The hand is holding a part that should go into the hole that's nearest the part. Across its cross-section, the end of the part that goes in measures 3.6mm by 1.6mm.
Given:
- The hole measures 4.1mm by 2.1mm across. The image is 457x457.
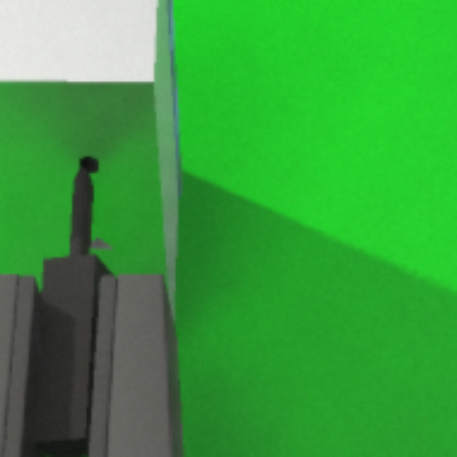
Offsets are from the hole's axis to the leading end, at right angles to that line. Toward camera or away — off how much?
1 mm away from the camera.

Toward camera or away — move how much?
1 mm toward the camera.

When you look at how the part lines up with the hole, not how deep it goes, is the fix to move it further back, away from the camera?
No

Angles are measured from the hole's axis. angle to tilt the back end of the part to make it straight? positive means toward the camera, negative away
+2°

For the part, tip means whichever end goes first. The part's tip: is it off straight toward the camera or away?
Toward, by 2°.

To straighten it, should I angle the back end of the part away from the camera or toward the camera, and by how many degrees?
Toward the camera, 2 degrees
